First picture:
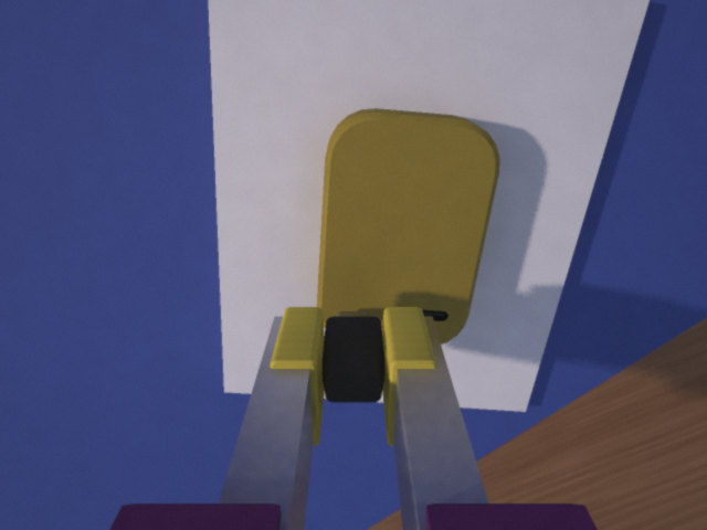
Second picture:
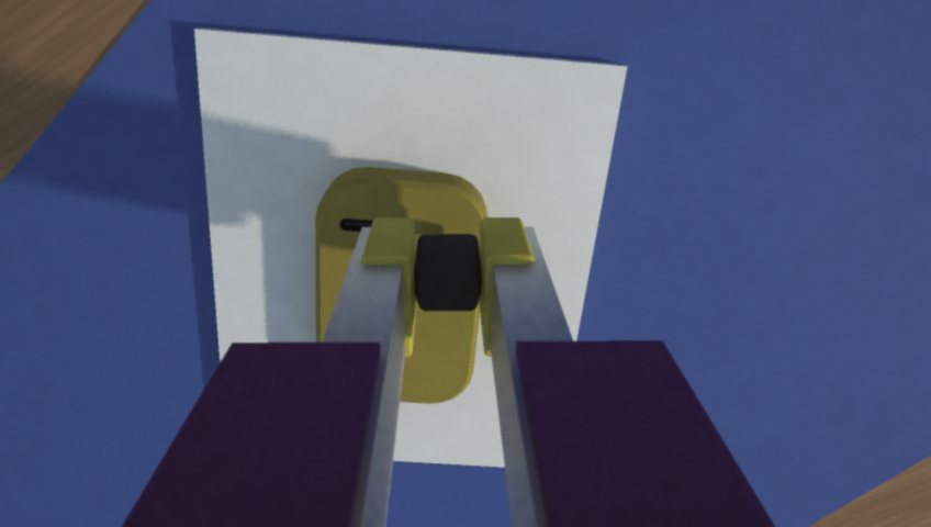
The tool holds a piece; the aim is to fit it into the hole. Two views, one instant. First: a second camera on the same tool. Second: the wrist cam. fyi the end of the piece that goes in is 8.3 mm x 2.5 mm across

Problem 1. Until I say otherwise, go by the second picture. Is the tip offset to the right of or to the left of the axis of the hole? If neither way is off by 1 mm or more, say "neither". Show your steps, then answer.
Tip at (447, 238), hole at (358, 225)
Gap along the axis ≈ 3.2 mm
Pushed straight in, it lands at (447, 233)
Its miss has a component of 89.0 px right
Scale that way ≈ 4.32 px/mm
Offset = 89.0 / 4.32 = 20.6 mm
Answer: right
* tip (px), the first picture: (353, 314)
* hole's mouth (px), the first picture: (431, 315)
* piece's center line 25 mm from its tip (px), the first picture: (353, 376)
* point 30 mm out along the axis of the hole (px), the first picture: (453, 390)
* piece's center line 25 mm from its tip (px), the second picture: (447, 286)
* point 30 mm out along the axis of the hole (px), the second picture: (338, 280)
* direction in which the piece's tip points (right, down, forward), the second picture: [-0.01, -0.40, 0.91]
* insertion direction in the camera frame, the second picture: [-0.01, -0.40, 0.91]
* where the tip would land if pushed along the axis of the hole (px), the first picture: (353, 308)
